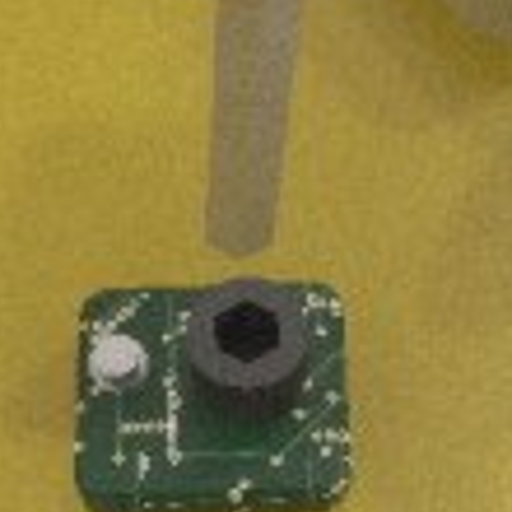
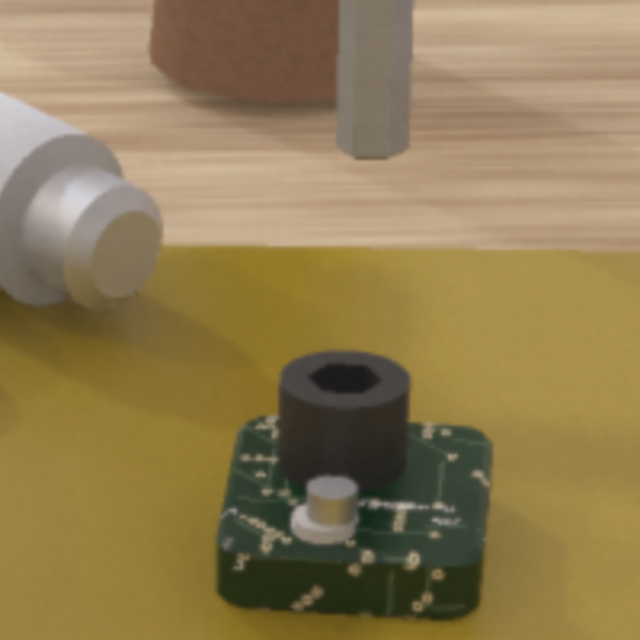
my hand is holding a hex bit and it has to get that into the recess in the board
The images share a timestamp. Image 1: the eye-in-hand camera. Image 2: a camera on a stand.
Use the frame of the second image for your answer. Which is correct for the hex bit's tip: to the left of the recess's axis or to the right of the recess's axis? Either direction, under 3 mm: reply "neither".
neither

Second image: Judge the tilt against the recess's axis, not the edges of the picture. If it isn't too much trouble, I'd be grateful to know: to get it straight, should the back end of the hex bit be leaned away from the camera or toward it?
Toward

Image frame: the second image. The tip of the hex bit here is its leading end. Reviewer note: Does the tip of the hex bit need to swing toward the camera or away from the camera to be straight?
The tip needs to swing 4.9° away from the camera.
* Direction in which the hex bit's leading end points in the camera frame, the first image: [-0.08, 0.48, 0.88]

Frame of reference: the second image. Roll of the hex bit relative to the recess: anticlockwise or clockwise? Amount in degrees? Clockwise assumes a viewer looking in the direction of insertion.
0.8° clockwise
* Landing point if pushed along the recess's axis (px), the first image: (247,345)
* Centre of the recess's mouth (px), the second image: (345,378)
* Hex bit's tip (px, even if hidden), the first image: (238,230)
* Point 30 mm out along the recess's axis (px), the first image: (237,206)
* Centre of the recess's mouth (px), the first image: (246,331)
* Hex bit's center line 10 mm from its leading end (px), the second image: (374,64)
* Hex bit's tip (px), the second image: (372,151)
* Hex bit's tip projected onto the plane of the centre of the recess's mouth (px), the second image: (361,379)
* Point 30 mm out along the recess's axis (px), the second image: (355,136)

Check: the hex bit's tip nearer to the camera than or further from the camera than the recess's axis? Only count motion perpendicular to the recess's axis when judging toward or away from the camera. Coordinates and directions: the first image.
Nearer

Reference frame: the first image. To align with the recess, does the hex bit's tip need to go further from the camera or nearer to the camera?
Further
